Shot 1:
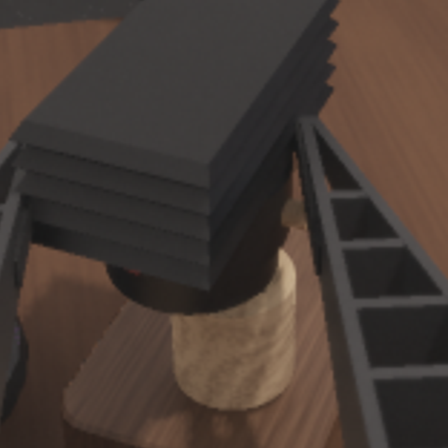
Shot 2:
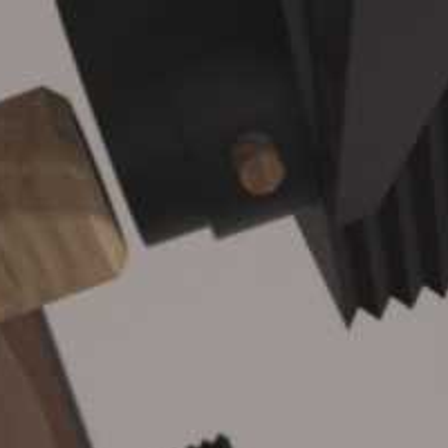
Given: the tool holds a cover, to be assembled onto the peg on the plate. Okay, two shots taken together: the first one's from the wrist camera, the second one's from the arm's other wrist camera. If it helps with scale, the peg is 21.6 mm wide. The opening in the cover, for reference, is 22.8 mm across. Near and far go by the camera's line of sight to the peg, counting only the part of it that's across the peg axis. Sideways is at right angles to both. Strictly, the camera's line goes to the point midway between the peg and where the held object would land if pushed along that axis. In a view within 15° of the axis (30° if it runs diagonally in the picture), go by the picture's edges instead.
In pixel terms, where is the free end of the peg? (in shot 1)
[232, 265]

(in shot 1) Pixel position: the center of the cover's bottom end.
[192, 257]

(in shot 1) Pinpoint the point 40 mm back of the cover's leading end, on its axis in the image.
[191, 52]

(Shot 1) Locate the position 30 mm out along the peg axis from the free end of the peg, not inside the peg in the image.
[229, 118]

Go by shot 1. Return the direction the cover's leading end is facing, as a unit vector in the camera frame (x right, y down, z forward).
[-0.04, 0.85, 0.52]

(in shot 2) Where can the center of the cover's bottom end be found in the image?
[101, 122]

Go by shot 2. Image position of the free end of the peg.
[99, 178]

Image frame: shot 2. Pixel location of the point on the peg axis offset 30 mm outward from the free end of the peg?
[347, 87]

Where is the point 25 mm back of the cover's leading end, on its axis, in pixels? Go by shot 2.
[307, 52]

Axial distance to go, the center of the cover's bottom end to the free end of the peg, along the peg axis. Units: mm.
2 mm

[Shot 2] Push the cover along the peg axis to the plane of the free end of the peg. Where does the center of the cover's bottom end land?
[81, 129]

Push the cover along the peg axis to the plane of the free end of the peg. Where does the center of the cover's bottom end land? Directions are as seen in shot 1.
[192, 268]

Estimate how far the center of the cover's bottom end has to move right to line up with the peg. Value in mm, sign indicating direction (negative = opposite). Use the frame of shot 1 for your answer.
+7

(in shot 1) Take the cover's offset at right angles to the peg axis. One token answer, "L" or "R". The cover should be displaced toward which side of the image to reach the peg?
R

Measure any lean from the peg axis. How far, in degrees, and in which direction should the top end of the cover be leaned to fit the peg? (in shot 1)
1.7° to the left

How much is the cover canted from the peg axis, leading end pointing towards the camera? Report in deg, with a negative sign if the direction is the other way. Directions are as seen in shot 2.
-1.1

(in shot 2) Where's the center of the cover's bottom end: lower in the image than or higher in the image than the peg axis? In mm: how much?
Higher, 5 mm

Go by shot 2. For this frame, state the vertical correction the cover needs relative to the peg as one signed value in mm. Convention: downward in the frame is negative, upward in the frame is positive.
-5 mm
